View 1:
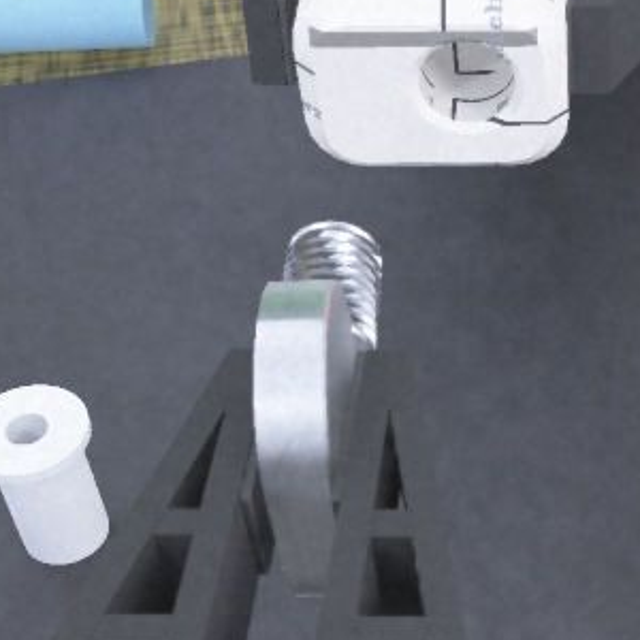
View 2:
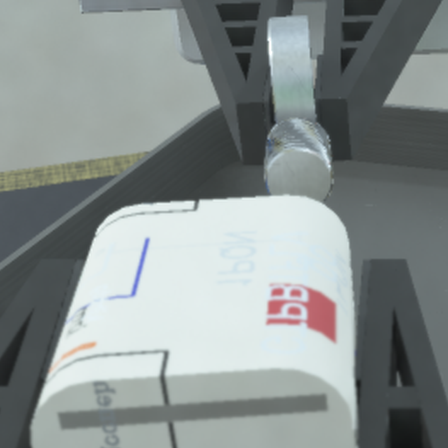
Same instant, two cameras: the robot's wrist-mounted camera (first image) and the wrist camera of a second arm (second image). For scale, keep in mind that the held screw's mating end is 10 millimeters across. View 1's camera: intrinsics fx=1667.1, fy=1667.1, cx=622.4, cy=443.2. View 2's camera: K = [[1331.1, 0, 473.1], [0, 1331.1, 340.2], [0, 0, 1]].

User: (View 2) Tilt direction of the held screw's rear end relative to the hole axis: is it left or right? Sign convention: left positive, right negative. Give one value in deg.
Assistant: 1

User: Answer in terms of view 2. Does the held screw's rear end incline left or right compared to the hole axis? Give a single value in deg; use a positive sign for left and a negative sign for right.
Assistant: 1

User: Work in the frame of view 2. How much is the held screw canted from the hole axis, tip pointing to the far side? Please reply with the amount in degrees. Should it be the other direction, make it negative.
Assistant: -3

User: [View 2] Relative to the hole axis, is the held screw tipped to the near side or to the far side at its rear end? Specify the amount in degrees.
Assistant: 3° to the far side
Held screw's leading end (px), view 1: [334, 253]
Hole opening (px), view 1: [466, 87]
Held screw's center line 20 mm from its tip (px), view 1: [322, 399]
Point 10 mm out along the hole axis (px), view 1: [461, 142]
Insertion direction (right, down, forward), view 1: [-0.01, -0.74, 0.67]
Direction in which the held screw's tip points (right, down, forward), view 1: [-0.05, -0.77, 0.63]
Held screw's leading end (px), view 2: [299, 180]
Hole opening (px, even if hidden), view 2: [194, 272]
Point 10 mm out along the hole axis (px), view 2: [201, 235]
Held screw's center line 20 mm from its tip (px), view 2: [297, 133]
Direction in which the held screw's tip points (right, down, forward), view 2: [0.12, 0.48, -0.87]
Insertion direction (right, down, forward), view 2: [0.09, 0.52, -0.85]
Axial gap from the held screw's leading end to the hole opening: 27.3 mm
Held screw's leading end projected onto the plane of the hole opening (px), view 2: [294, 271]
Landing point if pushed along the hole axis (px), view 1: [359, 94]

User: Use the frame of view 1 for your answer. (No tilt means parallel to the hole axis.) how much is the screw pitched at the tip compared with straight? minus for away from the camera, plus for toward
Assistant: +2°
